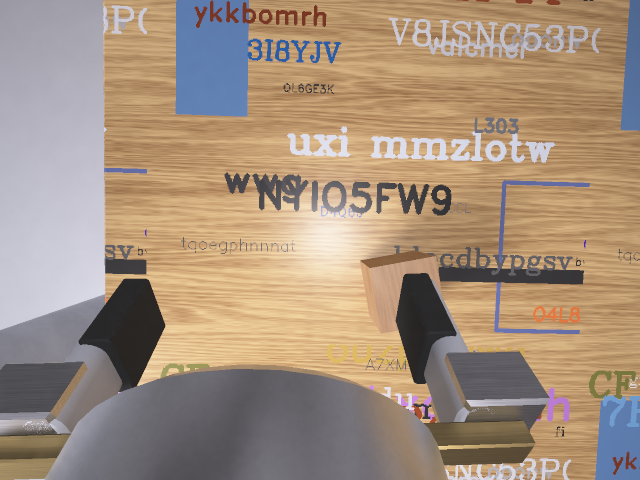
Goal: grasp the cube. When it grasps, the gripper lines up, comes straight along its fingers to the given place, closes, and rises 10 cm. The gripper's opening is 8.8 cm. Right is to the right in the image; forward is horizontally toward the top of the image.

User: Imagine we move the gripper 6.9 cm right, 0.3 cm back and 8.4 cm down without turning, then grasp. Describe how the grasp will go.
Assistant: It's held firmly, and lifts cleanly.
